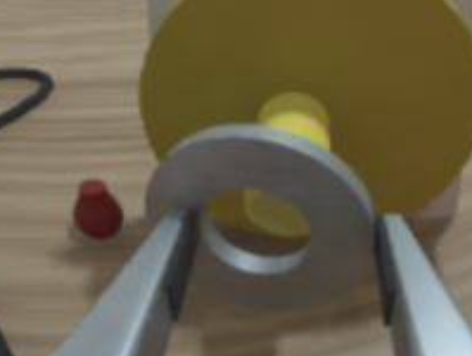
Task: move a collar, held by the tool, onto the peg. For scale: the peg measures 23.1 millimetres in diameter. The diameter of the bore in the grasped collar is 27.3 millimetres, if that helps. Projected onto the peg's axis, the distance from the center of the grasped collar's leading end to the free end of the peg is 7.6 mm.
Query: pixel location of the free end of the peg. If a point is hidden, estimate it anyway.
(288, 210)
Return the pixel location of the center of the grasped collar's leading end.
(260, 218)
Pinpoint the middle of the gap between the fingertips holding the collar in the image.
(284, 231)
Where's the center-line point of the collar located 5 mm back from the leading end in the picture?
(256, 229)
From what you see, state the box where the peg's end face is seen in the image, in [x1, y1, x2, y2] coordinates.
[251, 183, 325, 235]
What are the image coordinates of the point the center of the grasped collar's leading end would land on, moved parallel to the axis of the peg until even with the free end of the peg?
(263, 200)
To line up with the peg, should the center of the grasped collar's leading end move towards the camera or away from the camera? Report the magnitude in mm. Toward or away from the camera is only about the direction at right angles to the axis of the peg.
away, 3.1 mm
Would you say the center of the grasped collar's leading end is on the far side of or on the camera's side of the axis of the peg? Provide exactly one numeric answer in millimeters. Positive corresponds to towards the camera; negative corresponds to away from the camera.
3.1
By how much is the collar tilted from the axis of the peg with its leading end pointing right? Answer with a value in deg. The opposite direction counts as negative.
9.3
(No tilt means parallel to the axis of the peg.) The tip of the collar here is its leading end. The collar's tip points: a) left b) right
b
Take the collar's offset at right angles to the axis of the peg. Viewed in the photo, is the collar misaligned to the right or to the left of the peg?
Left
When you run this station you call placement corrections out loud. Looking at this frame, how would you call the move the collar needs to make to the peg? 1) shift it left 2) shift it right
2
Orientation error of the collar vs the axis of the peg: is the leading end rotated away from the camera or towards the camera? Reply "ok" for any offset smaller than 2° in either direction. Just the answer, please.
away
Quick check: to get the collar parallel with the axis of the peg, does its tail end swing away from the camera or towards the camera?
away
